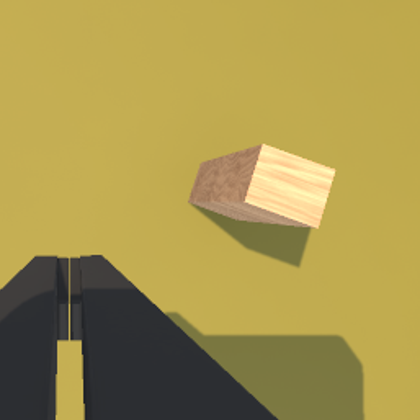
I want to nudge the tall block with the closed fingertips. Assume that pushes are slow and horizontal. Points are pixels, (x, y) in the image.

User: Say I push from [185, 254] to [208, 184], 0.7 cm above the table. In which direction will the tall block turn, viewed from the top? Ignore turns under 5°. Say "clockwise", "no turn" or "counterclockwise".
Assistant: clockwise
